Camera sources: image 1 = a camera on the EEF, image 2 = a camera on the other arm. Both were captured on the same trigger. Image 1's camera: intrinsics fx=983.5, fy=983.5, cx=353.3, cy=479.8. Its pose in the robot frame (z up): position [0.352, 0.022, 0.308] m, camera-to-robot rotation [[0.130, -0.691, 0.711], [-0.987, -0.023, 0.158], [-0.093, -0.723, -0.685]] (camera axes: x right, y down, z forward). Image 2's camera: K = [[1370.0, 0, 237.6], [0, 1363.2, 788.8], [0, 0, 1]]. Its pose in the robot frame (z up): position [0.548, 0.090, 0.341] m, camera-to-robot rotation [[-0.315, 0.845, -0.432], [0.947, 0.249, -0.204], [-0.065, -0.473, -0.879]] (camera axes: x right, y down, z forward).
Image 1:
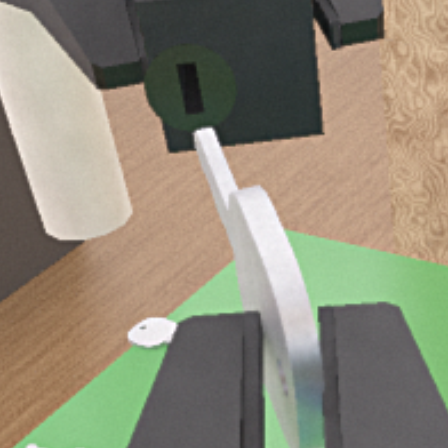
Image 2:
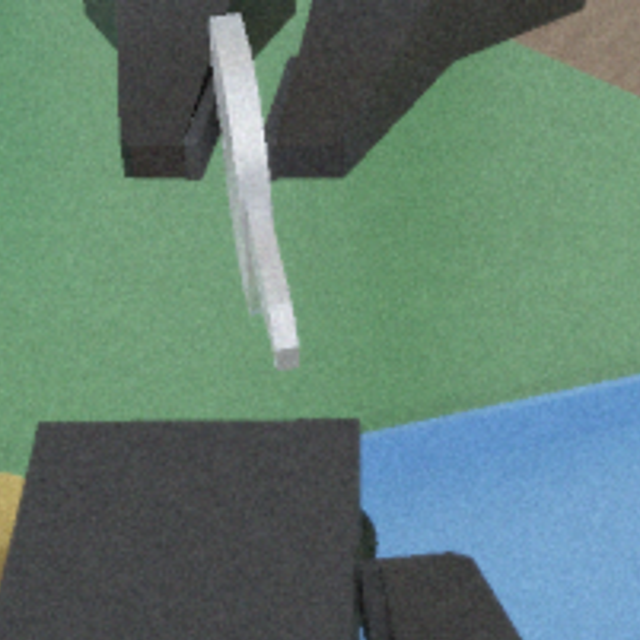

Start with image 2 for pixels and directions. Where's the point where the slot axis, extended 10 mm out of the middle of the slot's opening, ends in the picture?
[302, 455]

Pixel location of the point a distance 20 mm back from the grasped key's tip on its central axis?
[260, 239]

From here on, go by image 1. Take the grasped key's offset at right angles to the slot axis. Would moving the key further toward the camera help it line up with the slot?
No

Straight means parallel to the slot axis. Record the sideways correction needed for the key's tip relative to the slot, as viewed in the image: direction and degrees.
Right, 11°

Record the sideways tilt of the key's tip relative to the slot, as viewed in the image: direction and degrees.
Left, 11°

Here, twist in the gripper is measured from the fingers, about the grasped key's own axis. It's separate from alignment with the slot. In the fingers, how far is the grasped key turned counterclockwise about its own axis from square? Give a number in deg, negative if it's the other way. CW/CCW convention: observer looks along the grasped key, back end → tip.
-2

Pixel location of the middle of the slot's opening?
[190, 88]

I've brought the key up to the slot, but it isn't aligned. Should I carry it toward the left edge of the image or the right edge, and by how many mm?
The left edge, 1 mm

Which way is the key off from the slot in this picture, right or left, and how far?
Right, 1 mm

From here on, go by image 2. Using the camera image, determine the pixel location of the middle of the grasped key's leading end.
[287, 358]

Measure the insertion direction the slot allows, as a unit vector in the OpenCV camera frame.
[-0.08, 0.82, -0.56]

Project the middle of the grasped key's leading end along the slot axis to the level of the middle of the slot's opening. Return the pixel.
[273, 517]

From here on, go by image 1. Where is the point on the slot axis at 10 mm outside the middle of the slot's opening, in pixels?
[192, 125]

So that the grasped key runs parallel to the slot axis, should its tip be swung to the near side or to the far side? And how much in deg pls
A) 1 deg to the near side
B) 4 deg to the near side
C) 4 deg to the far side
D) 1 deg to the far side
C

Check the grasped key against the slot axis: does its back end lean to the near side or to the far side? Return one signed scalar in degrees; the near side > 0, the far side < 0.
-4

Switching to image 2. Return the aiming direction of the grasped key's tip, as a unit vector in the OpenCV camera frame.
[0.10, 0.76, -0.64]

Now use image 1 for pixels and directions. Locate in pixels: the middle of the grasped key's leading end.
[202, 139]

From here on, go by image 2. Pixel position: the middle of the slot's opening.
[296, 543]

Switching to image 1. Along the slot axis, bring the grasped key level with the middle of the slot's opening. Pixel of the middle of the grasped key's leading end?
[198, 67]

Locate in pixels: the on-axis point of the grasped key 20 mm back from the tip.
[242, 239]

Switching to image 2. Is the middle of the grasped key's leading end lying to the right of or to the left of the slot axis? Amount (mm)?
2 mm left

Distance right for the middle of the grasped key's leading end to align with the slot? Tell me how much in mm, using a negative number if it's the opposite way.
2
